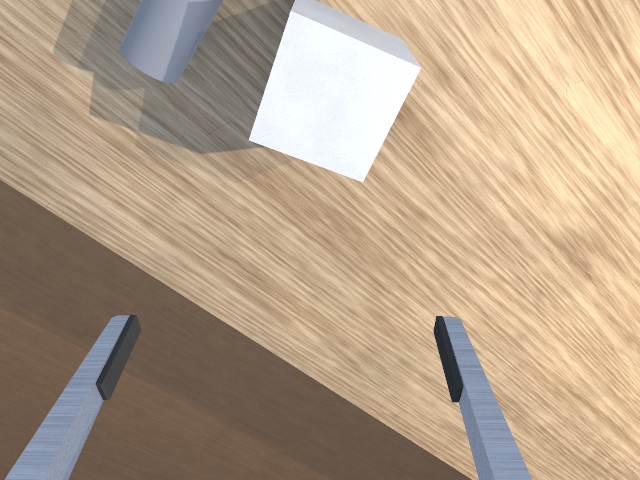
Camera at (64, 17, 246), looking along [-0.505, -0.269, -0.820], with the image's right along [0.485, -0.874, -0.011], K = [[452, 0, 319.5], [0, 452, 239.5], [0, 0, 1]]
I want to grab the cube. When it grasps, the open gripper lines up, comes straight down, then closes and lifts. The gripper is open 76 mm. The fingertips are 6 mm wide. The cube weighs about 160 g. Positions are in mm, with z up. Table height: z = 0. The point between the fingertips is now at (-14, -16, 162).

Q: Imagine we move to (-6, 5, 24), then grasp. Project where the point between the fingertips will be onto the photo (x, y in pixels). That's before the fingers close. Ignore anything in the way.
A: (275, 90)

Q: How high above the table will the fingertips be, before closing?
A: 24 mm

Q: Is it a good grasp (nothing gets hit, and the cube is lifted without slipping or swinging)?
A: No.

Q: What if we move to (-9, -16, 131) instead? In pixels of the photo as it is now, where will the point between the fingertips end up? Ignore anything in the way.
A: (302, 237)

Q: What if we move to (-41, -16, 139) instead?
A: (255, 321)

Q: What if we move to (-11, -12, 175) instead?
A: (272, 347)

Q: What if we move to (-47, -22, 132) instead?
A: (268, 323)

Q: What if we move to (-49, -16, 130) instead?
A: (249, 317)

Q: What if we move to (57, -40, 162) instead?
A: (564, 136)

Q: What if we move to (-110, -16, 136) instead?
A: (187, 420)

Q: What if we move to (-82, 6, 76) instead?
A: (195, 262)
